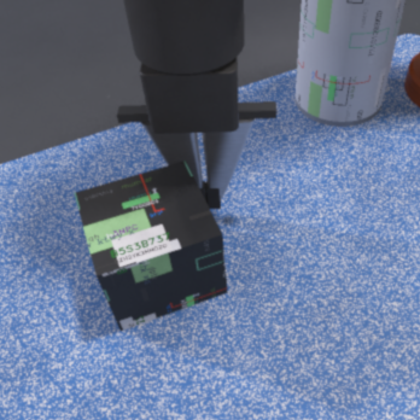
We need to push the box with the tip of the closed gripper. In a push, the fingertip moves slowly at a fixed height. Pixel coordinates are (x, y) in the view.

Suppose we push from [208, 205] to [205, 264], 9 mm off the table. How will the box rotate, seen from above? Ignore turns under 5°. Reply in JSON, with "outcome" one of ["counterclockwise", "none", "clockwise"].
{"outcome": "clockwise"}
